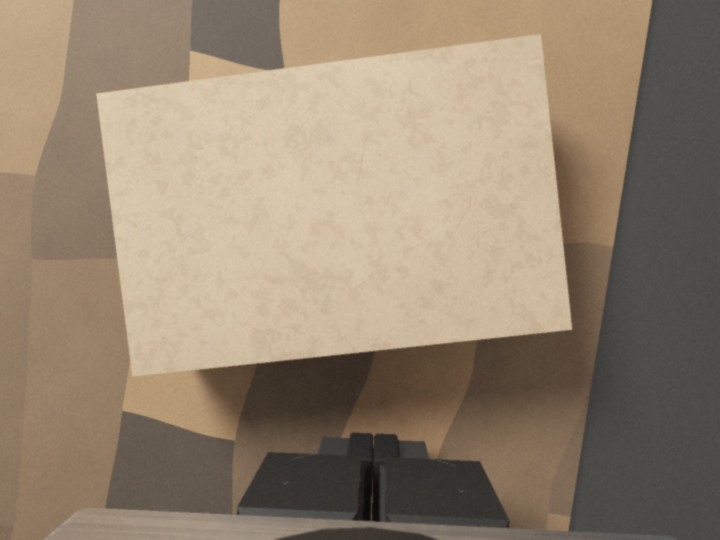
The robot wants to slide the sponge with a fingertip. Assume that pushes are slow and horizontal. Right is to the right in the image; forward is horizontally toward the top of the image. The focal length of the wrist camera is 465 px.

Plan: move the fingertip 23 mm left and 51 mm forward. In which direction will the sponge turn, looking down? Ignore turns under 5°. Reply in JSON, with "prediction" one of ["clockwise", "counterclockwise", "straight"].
{"prediction": "clockwise"}

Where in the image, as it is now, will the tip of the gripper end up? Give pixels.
(291, 293)

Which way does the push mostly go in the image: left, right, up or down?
up

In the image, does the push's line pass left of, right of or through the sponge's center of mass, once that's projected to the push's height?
Left of it
